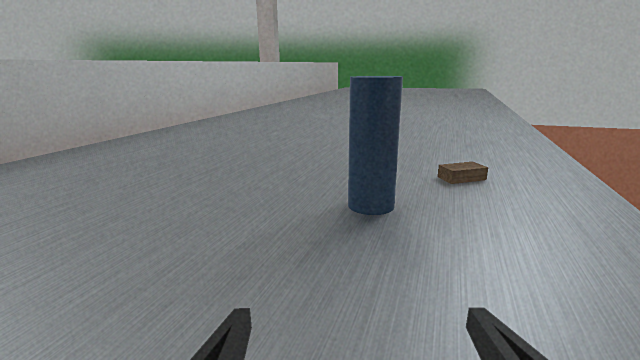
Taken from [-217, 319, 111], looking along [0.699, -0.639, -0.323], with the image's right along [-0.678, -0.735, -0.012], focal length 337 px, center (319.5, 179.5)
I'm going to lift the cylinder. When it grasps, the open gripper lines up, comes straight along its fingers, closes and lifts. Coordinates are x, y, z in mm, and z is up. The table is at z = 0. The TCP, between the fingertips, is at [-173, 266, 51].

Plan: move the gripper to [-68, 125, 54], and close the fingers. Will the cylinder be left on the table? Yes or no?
Yes

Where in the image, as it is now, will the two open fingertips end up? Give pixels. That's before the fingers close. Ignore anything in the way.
[339, 147] and [413, 146]

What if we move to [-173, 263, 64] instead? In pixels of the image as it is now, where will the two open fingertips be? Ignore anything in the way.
[255, 270] and [478, 269]

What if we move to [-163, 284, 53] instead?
[160, 330] and [390, 330]

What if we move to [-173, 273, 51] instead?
[224, 332] and [453, 332]

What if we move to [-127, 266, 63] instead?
[175, 220] and [337, 219]

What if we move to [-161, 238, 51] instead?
[303, 258] and [469, 257]
